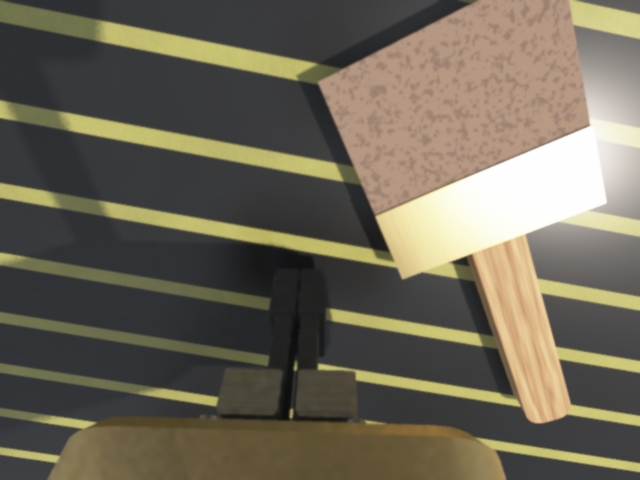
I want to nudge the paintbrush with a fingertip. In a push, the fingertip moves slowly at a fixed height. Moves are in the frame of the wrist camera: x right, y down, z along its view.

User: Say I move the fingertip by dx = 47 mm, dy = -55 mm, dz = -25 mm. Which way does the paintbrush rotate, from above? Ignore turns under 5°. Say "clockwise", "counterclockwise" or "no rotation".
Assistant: clockwise

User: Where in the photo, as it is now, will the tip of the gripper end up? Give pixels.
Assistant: (444, 132)
